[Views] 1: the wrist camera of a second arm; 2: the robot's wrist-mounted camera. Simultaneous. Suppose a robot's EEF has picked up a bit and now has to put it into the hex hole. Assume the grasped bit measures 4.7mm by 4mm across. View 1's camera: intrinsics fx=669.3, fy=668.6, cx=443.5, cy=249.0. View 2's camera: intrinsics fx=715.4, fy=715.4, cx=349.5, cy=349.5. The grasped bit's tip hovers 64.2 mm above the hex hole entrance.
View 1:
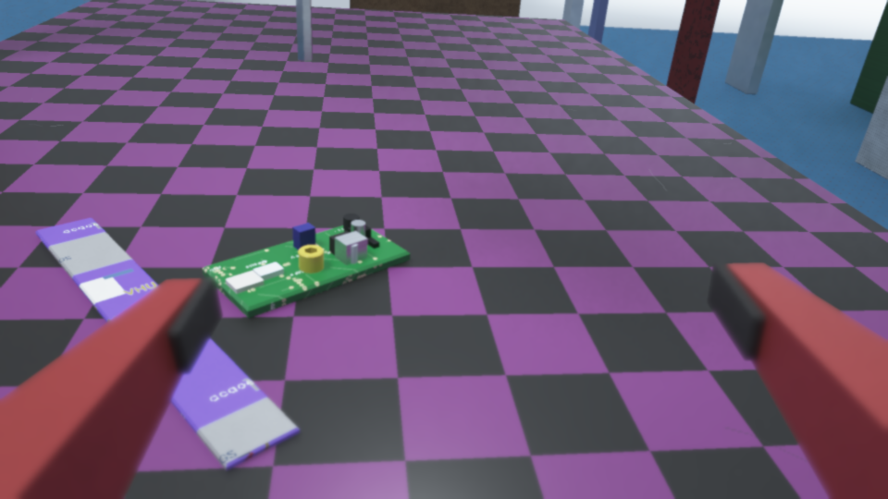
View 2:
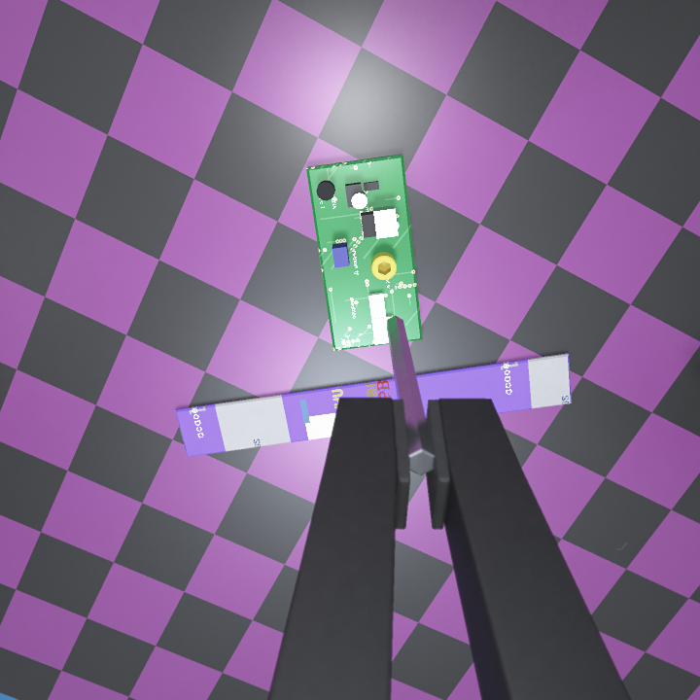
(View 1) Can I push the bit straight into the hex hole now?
No. Twist the bit 8 deg anticlockwise, as seen from its back end. Then guide it straight in.
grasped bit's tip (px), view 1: (305, 60)
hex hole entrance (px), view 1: (311, 250)
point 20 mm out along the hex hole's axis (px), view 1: (309, 196)
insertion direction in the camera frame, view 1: [-0.07, 0.88, 0.47]
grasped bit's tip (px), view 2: (394, 323)
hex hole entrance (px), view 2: (384, 268)
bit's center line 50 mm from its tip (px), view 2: (409, 402)
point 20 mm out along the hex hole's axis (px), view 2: (386, 282)
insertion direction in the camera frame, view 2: [0.00, -0.33, 0.95]
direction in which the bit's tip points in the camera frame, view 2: [0.00, -0.33, 0.95]
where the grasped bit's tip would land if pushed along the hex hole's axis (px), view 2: (384, 268)
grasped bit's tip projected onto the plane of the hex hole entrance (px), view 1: (311, 250)
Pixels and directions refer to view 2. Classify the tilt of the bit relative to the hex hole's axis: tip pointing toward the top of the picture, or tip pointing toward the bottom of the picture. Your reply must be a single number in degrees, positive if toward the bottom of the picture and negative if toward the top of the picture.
0
